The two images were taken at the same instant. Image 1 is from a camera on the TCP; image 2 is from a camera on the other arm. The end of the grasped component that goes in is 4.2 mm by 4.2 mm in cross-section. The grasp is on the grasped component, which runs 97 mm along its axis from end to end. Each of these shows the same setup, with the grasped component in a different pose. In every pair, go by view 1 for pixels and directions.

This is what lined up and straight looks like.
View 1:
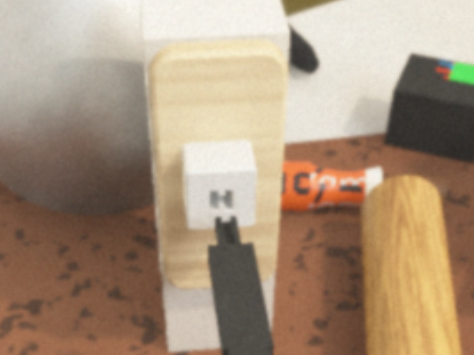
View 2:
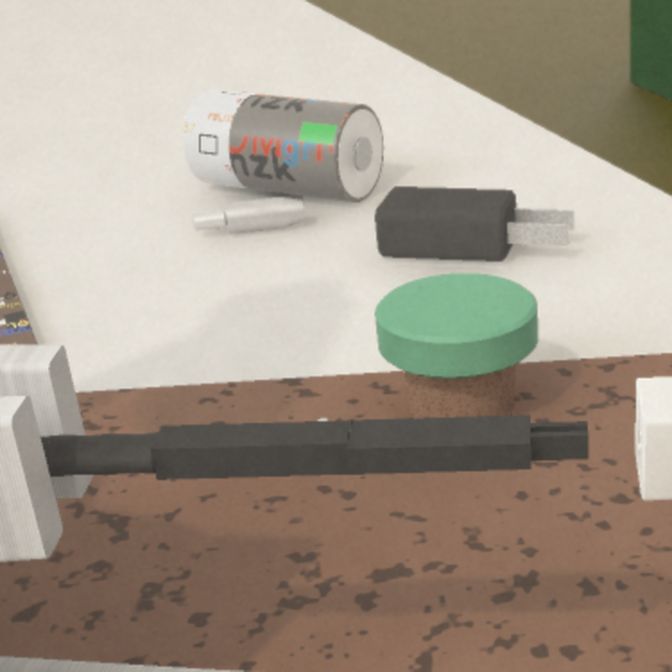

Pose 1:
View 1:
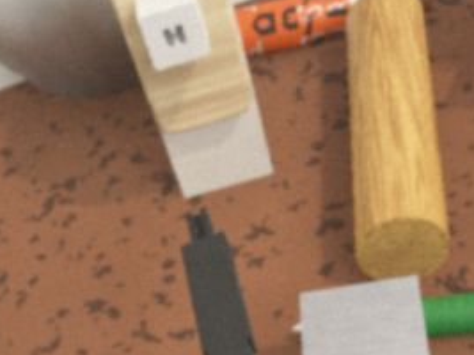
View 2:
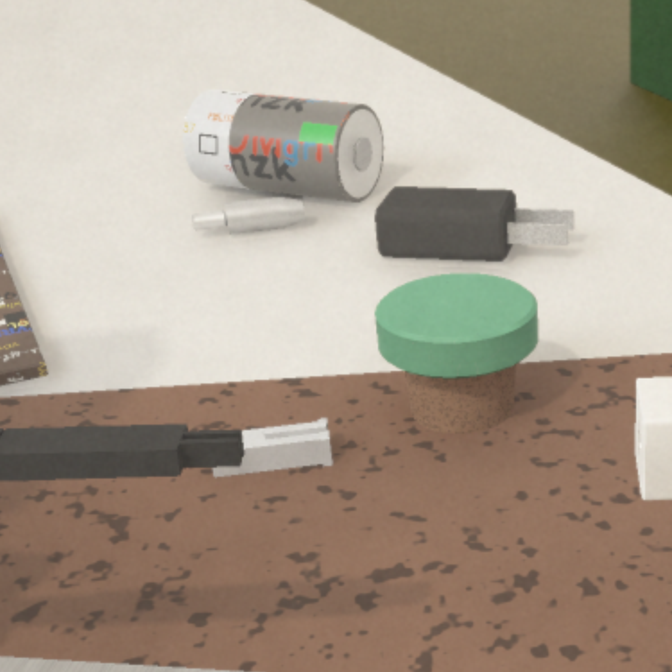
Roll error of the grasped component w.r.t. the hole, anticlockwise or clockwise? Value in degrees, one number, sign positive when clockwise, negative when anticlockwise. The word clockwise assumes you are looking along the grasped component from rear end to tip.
-3
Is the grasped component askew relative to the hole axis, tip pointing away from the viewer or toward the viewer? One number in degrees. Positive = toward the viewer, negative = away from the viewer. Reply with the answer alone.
-2
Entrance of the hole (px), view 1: (174, 36)

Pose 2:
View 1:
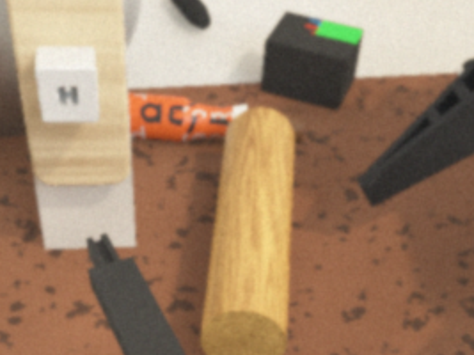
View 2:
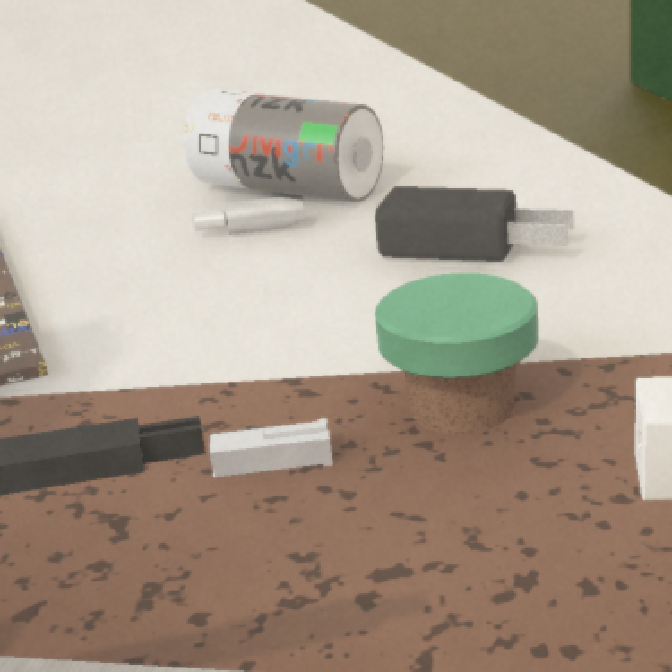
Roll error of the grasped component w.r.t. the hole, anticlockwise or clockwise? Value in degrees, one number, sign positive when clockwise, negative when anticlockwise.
-3
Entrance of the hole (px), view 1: (68, 96)
